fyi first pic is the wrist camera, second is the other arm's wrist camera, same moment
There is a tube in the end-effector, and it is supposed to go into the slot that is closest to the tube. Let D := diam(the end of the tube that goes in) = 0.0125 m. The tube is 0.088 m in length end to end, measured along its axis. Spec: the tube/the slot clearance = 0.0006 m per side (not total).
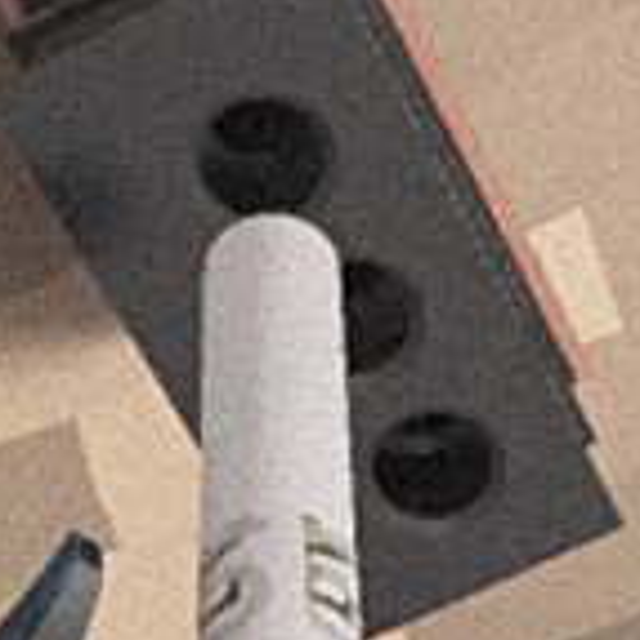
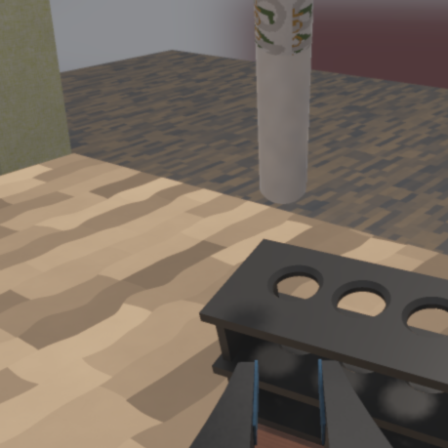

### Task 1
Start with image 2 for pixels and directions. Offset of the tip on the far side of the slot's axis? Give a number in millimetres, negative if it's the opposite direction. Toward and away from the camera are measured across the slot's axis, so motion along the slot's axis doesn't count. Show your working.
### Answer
Image 2: tip at [283, 189], slot at [295, 282]
Image 1: tip at [271, 265], slot at [261, 165]
Let g be the gap along the axis, d the offset away from image 2's camera, and s the offset to the right in image 2
s ≈ -0.2 mm
In image 2 it looks 25.1 mm out along the axis: 0.78 g + 0.62 d = 25.1
In image 1 it looks 9.4 mm out along the axis: 0.34 g - 0.79 d + 0.51 s = 9.4
Solving: g = 31.1 mm, d = 1.4 mm
=> +1.4
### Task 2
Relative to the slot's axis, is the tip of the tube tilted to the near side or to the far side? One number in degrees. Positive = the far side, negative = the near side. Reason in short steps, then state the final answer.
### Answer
If it were straight, the tube would be seen about 59° from end-on
It's seen about 49° from end-on
Its rear end leans 59 - 49 = 10° to the near side, so its tip points to the far side
=> +10
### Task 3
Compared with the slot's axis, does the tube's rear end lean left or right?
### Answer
Right
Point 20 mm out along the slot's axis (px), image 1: [264, 234]
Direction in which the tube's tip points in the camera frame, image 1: [-0.01, -0.63, 0.78]
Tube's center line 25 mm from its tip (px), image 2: [283, 111]
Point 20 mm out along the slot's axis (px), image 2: [288, 226]
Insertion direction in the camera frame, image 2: [0.11, 0.77, 0.63]
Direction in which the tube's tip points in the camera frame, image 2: [0.00, 0.65, 0.76]
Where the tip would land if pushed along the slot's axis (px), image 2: [294, 279]
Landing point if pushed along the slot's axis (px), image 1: [266, 154]
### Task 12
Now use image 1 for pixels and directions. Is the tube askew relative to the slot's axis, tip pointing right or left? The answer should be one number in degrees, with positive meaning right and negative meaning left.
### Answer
+1
